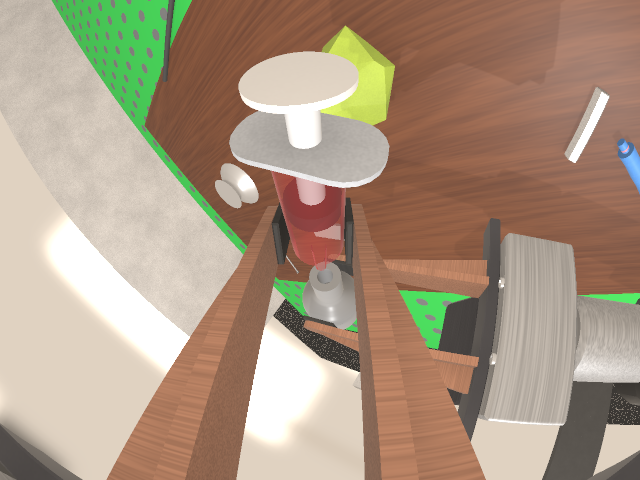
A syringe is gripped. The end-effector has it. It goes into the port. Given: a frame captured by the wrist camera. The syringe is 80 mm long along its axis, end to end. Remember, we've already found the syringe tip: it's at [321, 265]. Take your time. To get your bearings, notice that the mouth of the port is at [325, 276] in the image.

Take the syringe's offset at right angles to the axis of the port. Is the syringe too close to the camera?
No.
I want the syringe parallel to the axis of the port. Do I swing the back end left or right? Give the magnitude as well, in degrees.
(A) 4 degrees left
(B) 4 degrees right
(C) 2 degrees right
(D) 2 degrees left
A
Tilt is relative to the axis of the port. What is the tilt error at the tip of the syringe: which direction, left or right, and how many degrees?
Left, 4°
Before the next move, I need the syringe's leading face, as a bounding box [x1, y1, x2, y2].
[315, 261, 326, 270]
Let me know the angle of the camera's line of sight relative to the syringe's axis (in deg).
24
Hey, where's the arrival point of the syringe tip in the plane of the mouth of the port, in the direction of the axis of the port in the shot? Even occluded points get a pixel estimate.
[322, 271]
